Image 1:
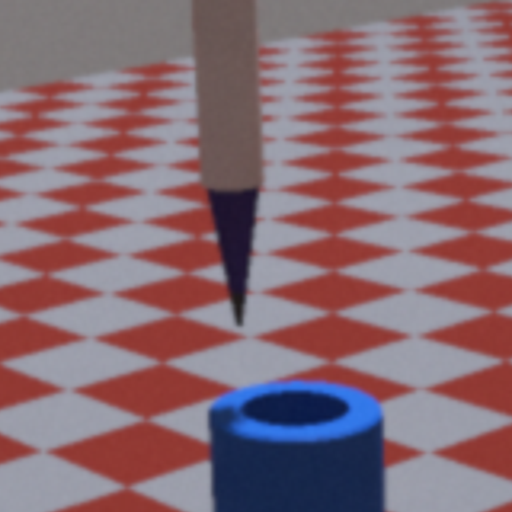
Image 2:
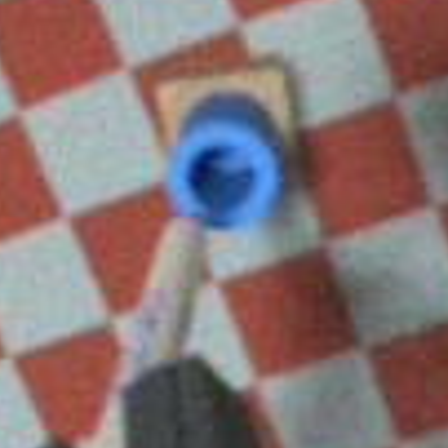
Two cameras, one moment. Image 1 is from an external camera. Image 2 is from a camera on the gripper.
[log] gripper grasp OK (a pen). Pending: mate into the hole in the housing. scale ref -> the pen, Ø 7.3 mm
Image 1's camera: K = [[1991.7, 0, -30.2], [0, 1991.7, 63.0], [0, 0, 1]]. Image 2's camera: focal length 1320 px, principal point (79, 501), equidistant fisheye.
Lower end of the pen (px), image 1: (239, 326)
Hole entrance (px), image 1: (294, 408)
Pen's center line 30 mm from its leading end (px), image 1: (227, 70)
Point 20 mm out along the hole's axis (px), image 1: (288, 238)
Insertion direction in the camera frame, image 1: [0.06, 0.99, 0.16]
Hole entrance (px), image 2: (221, 177)
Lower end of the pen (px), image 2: (192, 214)
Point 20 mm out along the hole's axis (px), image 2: (216, 204)
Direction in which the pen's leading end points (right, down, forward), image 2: [0.15, -0.45, 0.88]
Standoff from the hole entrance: 9.0 mm
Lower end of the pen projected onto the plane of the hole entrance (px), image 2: (195, 202)
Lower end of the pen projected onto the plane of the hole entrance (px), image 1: (242, 401)
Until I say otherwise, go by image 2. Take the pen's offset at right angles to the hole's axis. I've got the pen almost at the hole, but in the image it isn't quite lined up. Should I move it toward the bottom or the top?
top
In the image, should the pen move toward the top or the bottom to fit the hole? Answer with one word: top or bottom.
top
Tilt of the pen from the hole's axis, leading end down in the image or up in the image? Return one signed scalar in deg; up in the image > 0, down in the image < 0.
0
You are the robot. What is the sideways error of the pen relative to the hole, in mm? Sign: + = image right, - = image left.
-4.5 mm
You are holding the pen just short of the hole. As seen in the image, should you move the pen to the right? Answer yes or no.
Yes
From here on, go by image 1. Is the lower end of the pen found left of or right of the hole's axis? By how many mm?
Left, 5.9 mm
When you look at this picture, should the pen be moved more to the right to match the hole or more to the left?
right
